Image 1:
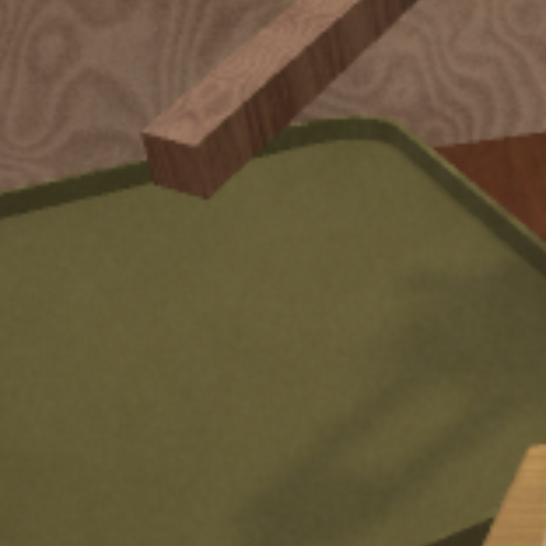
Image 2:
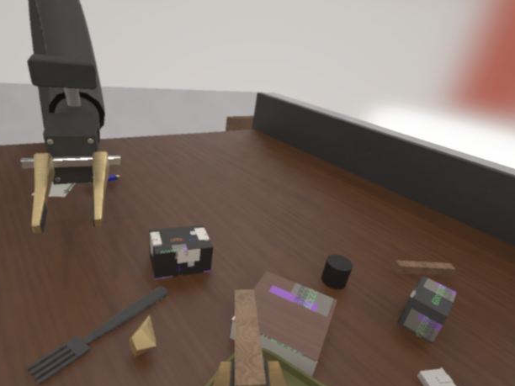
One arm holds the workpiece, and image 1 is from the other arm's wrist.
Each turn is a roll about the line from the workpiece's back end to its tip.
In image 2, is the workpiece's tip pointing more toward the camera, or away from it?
away

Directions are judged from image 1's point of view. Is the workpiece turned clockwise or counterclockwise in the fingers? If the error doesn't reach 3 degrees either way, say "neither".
neither
